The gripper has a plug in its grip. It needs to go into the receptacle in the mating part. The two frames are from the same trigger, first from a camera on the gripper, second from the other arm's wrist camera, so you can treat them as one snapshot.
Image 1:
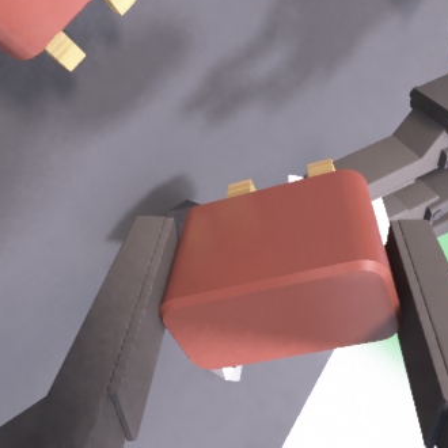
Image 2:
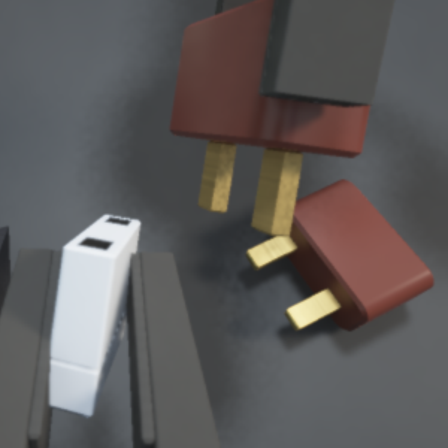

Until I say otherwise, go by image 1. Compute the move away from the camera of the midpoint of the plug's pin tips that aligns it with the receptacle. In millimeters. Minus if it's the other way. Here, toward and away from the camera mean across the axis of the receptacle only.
29.2

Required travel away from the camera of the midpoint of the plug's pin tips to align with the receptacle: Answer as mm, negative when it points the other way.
29.2

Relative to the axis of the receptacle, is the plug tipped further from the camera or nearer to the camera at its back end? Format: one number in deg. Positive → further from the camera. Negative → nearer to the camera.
0.2

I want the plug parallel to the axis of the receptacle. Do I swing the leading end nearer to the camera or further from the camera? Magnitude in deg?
further, 0.2°

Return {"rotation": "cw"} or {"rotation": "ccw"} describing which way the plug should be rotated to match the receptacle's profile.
{"rotation": "cw"}

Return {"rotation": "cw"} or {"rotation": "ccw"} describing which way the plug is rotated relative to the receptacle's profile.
{"rotation": "ccw"}

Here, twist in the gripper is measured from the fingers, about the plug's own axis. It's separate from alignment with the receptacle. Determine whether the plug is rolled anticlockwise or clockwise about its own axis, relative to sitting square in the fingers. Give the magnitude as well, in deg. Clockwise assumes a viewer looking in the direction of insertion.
anticlockwise, 18.6°

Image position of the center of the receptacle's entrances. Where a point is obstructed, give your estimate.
x=339, y=243

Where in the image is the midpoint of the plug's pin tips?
x=281, y=176

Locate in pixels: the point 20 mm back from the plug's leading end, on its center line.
x=280, y=231

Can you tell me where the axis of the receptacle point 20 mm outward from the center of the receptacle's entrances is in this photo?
x=347, y=301

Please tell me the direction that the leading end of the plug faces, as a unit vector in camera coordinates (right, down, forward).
[0.02, -0.51, 0.86]

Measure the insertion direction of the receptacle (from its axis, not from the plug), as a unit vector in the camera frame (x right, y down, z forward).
[0.02, -0.51, 0.86]

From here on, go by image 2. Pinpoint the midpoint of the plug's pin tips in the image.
x=237, y=220

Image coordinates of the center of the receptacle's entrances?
x=108, y=231

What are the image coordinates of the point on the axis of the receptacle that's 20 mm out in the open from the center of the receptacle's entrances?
x=124, y=121

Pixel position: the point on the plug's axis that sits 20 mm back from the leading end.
x=252, y=128

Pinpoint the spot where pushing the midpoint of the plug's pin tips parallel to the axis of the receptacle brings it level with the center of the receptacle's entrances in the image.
x=235, y=232

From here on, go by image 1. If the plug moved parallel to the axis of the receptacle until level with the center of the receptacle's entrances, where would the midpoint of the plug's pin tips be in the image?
x=281, y=170
